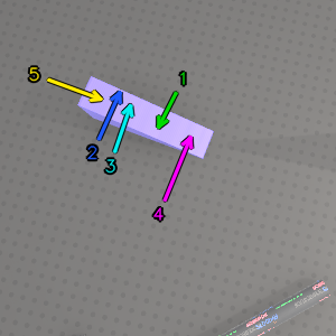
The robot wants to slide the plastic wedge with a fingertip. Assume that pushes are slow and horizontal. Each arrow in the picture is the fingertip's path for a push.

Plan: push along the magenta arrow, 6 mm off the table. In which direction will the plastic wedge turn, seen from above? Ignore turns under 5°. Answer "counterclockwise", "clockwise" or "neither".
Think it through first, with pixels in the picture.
The push goes from [164, 200] to [190, 137].
In the picture, it goes mostly up.
The center of mass is at [134, 115].
The push's line passes right of the center of mass.
Pushing up, right of the center of mass, turns it counterclockwise.
Answer: counterclockwise
